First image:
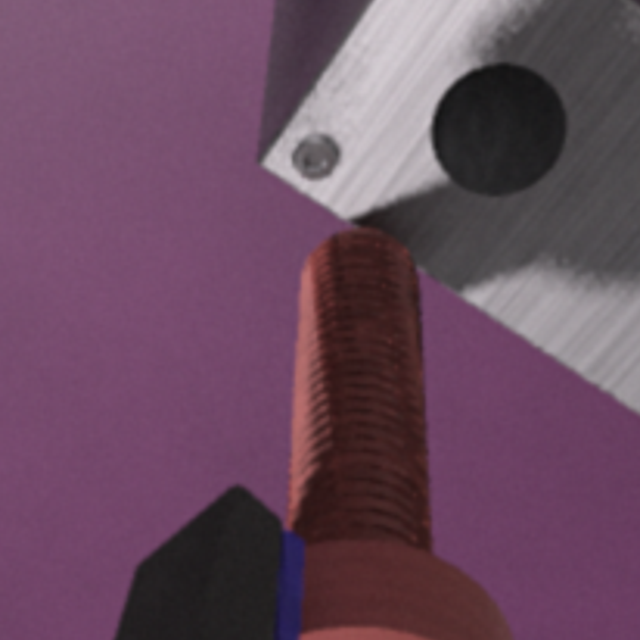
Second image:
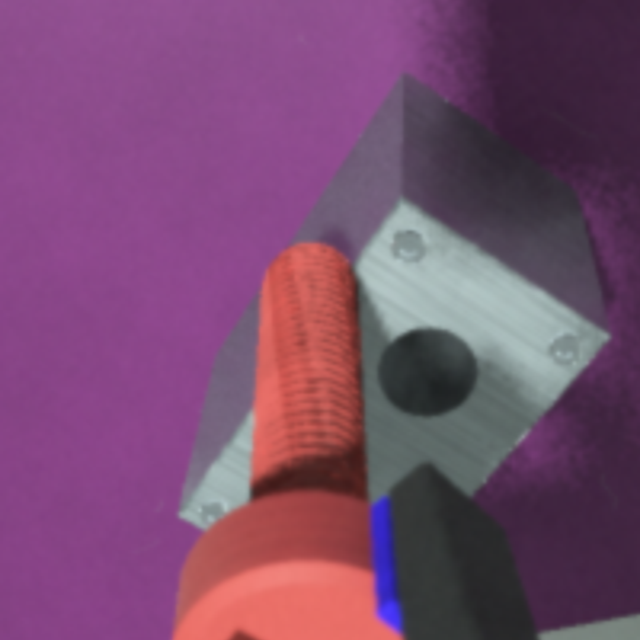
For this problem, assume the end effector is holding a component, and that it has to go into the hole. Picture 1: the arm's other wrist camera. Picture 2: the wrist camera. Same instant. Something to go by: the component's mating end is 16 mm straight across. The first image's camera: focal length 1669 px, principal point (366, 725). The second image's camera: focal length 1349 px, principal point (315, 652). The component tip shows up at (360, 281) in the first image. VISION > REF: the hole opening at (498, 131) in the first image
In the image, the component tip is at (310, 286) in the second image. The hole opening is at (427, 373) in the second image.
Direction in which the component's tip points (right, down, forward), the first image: [0.00, -0.65, 0.76]
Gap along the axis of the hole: 2.7 mm
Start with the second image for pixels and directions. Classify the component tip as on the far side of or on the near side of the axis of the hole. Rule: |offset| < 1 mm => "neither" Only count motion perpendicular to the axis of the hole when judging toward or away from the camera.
Near side
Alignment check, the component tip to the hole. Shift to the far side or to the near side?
Far side
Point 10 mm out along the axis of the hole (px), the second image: (427, 401)
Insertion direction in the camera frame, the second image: [0.06, -0.64, 0.76]
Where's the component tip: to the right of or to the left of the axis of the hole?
Left
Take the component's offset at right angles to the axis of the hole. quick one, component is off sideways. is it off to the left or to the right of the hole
to the left
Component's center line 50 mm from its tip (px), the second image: (309, 446)
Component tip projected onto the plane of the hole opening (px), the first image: (360, 271)
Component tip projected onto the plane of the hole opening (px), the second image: (311, 279)
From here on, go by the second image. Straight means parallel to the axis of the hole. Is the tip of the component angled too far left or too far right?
Too far left
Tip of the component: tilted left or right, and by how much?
Left by 3°
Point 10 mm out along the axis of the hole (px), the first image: (502, 166)
